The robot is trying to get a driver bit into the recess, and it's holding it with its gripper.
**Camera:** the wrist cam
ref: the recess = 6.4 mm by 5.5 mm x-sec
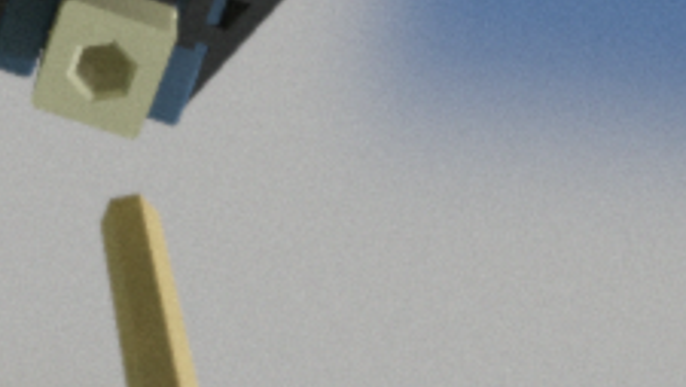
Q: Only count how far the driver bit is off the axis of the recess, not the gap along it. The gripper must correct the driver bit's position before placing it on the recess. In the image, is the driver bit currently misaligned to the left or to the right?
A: To the right
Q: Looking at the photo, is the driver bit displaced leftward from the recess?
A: No
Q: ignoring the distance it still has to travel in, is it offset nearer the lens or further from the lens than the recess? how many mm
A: further from the lens, 1 mm
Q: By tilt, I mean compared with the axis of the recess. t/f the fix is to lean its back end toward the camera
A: false
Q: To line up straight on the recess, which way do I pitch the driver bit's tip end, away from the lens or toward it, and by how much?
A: Toward the lens, 2°
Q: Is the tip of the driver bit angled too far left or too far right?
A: Too far left
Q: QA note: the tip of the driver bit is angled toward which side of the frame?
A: Left
